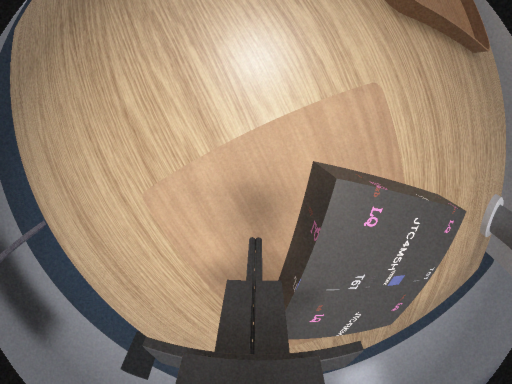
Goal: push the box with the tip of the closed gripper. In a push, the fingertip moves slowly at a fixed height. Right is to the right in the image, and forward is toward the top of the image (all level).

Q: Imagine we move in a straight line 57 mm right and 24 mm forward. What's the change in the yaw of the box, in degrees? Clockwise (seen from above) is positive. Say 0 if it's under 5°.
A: 14

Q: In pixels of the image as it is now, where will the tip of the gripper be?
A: (326, 217)

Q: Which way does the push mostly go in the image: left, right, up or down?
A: right

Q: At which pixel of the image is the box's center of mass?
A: (371, 271)

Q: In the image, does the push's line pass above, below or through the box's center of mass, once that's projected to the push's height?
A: Above it
